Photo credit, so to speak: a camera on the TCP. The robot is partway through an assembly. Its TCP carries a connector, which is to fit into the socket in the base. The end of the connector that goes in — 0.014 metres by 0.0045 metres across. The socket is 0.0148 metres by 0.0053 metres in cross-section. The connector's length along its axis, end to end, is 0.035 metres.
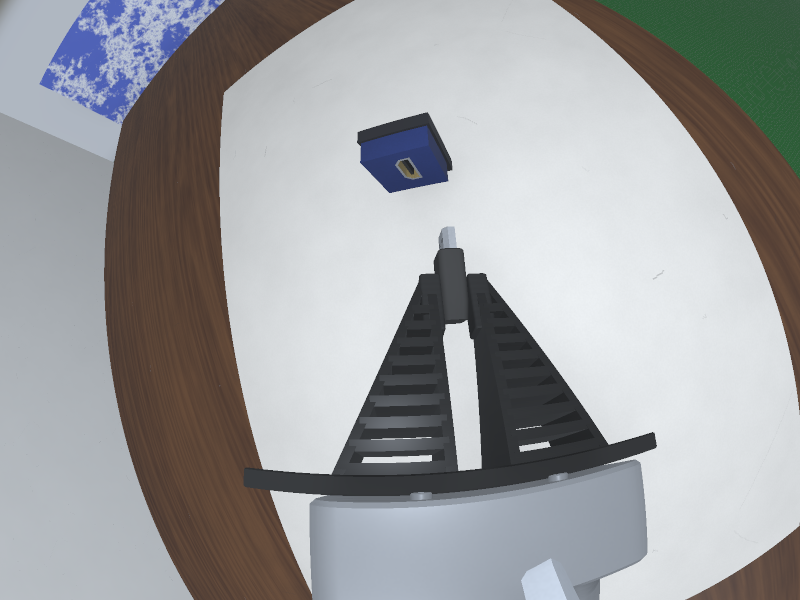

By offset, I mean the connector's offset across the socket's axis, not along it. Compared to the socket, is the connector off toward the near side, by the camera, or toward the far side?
Toward the far side, 3 mm.

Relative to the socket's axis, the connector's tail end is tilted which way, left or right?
right

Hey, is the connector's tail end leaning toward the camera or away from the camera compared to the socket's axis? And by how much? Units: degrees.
0°

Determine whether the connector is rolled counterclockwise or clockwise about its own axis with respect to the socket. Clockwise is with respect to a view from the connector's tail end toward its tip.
clockwise

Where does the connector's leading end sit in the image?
[445, 233]

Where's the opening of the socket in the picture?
[408, 169]

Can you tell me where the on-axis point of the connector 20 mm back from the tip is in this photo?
[450, 282]

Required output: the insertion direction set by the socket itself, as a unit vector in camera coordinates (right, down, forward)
[-0.02, -0.98, 0.18]

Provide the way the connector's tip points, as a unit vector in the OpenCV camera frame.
[-0.05, -0.98, 0.18]

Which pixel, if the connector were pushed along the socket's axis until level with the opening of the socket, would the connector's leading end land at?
[440, 171]

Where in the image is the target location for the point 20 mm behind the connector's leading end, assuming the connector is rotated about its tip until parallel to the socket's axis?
[448, 282]

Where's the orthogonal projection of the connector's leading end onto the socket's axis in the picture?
[410, 232]
